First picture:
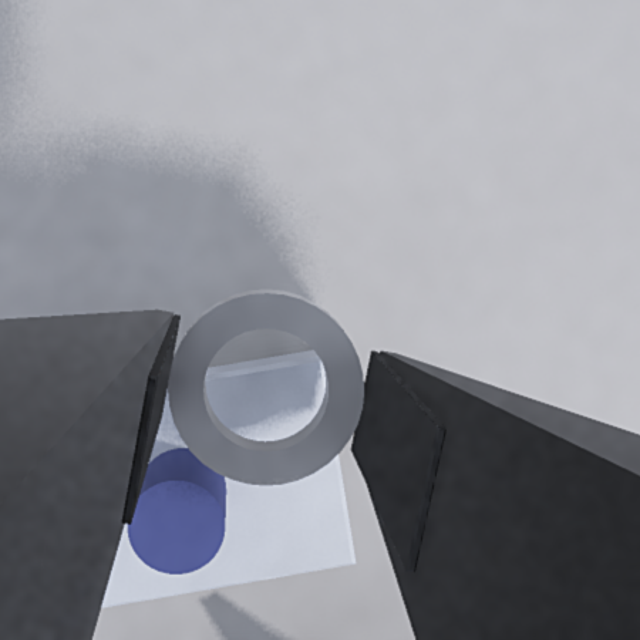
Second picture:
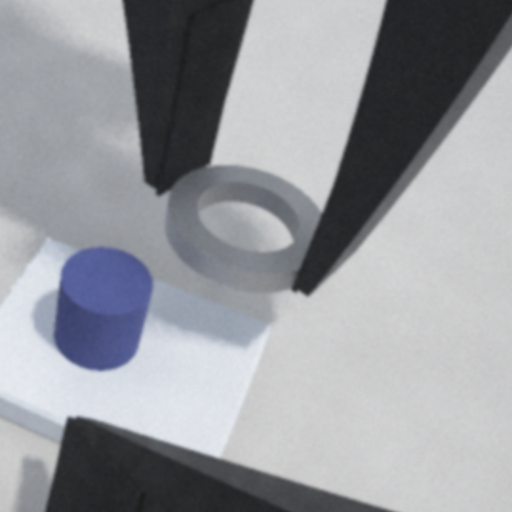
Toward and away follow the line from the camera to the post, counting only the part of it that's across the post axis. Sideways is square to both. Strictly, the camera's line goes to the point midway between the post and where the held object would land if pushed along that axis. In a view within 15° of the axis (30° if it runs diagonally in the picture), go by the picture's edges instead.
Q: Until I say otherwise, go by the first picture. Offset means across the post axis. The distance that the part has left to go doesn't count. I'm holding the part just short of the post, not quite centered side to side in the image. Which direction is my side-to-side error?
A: Rightward.
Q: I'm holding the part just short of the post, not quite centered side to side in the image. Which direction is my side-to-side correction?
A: Leftward.
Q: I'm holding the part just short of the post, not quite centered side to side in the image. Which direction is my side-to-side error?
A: Rightward.
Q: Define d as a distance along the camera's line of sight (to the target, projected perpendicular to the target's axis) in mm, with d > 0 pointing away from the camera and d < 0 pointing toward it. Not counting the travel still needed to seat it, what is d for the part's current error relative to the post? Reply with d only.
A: -27.8
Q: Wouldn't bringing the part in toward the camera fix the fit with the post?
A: No
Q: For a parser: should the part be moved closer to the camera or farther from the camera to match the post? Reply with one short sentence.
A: It should be moved farther from the camera.
